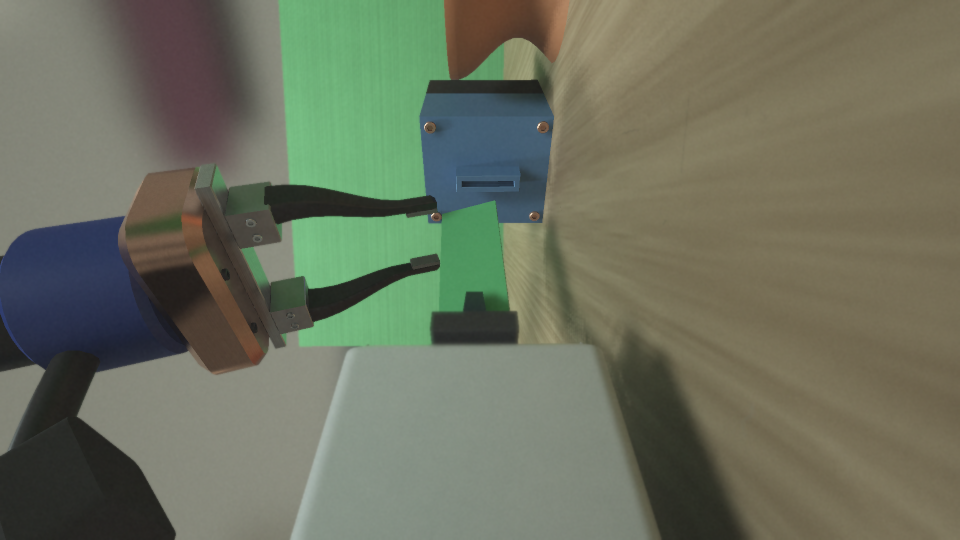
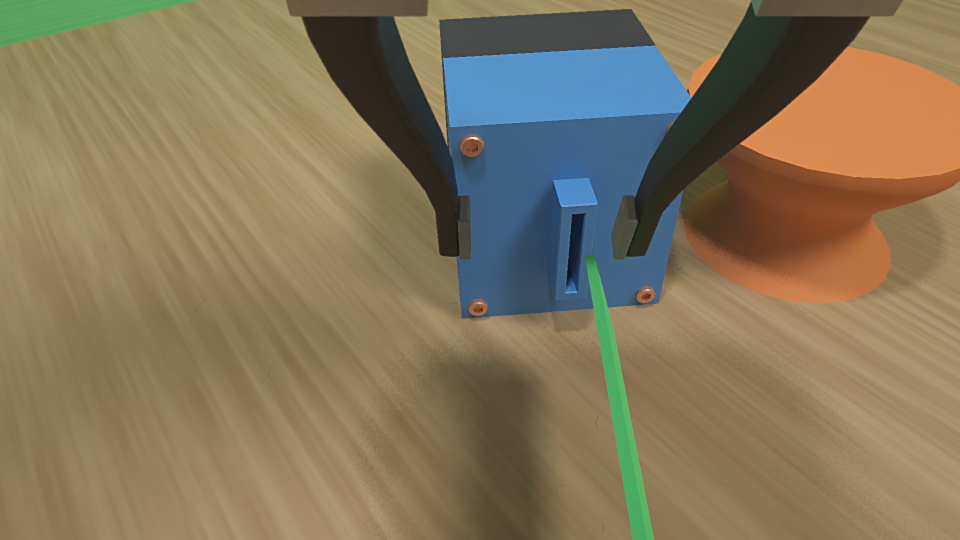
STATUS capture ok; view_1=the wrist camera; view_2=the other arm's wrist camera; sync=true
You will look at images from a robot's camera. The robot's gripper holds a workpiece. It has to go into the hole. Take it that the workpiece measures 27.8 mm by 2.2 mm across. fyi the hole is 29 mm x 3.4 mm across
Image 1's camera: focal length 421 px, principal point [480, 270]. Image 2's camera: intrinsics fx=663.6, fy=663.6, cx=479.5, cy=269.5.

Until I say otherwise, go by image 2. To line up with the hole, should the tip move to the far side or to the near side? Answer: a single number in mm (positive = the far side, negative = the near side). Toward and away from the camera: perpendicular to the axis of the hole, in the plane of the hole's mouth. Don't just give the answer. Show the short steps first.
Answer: Image 2: tip at [599, 294], hole at [574, 255]
Image 1: tip at [468, 208], hole at [488, 184]
Let g be the gap along the axis, d the offset away from image 2's camera, and s the offset to the right in image 2
s ≈ 3.3 mm
In image 2 it looks 10.9 mm out along the axis: 0.67 g + 0.74 d - 0.01 s = 10.9
In image 1 it looks -10.5 mm across the axis (right is positive): 0.98 d - 0.22 s = -10.5
Solving: g = 27.3 mm, d = -10.0 mm
Answer: 10.0

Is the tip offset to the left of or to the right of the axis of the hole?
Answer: Right

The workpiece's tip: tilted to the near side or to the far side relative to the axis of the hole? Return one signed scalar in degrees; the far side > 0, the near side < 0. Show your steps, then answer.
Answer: If it were straight, the workpiece would be seen about 46° from end-on
It's seen about 47° from end-on
Its rear end leans 47 - 46 = 1° to the far side, so its tip points to the near side
Answer: -1

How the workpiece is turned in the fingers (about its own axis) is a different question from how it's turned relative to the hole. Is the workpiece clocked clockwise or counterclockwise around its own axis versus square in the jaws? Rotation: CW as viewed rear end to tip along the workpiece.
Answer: Counterclockwise

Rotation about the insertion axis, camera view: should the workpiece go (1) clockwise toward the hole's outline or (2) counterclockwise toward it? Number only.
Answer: 1

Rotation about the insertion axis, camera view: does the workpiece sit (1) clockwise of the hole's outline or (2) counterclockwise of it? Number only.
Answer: 2

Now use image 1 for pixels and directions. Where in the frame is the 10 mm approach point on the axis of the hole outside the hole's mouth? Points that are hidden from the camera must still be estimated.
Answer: [488, 192]

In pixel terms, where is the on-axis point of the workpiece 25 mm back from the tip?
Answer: [470, 240]

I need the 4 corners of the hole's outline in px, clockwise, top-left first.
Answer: [461, 181], [514, 181], [514, 187], [462, 187]

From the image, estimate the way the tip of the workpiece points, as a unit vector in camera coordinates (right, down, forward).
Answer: [-0.05, -0.68, 0.73]

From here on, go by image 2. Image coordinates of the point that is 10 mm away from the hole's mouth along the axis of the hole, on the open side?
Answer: [581, 279]

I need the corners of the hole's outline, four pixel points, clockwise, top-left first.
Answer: [572, 215], [584, 214], [576, 291], [565, 292]

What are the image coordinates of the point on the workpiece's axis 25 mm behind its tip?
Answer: [615, 377]

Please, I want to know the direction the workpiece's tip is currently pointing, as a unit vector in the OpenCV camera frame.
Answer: [0.00, -0.69, 0.72]

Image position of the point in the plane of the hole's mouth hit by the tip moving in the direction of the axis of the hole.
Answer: [578, 226]

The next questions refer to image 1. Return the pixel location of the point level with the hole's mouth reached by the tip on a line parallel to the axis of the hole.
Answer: [469, 183]
